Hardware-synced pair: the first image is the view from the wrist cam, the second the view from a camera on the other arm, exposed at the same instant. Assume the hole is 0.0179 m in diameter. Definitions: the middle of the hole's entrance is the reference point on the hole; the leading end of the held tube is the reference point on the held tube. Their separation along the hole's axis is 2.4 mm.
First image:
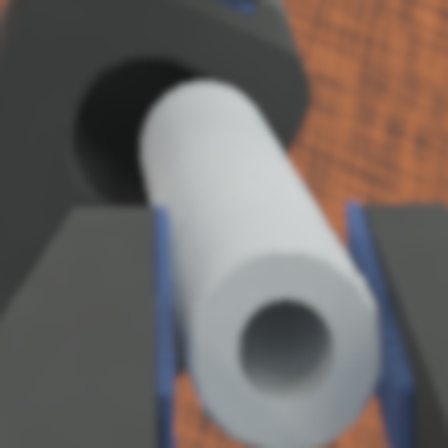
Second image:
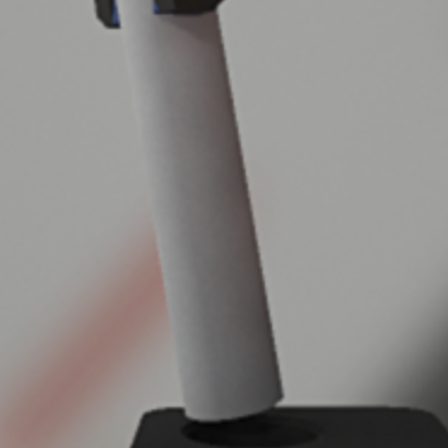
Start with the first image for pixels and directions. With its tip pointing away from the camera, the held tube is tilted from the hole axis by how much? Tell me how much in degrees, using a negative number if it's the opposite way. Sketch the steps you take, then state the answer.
Tip at (204, 147)
50 mm back along its center line: (246, 251)
If it were straight, that would be at (236, 357)
The difference has a component of 100.0 px nearer to the camera
At about 11.41 px/mm, that's 100.0 / 11.41 = 8.8 mm
Its rear end leans asin(8.8 / 50) = 10° that way, so its tip points further from the camera
Final answer: 10
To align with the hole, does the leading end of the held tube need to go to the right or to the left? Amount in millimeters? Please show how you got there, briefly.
Tip at (204, 147), hole at (150, 139)
Gap along the axis ≈ 2.4 mm
Pushed straight in, it lands at (203, 140)
Its miss has a component of 52.9 px to the right
Scale that way ≈ 8.73 px/mm
Offset = 52.9 / 8.73 = 6.1 mm
Final answer: 6.1 mm left
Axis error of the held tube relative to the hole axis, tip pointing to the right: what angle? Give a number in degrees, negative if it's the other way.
-2
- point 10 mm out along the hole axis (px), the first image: (152, 172)
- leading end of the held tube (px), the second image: (234, 403)
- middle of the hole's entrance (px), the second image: (252, 430)
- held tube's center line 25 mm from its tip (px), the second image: (205, 228)
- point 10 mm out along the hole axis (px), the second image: (252, 355)
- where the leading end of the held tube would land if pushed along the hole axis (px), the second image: (234, 421)
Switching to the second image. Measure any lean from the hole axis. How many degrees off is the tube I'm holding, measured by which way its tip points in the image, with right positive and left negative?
10°
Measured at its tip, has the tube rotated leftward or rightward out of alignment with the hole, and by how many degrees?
Rightward, 10°
